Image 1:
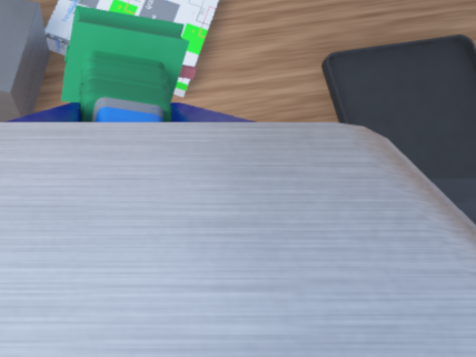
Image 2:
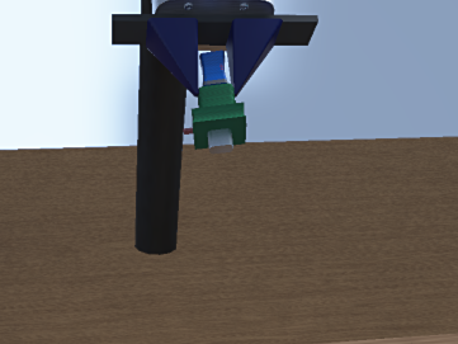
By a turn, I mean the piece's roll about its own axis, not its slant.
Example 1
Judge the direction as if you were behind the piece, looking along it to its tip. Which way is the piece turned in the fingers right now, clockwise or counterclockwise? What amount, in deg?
10° clockwise

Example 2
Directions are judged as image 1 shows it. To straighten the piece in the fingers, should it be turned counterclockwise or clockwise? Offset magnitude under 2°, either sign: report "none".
counterclockwise

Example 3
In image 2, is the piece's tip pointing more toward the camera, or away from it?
toward

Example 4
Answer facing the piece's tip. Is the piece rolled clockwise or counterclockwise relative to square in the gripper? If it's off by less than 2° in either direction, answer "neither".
counterclockwise

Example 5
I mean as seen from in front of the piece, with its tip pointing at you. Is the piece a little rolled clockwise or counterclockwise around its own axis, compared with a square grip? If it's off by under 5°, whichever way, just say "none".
counterclockwise
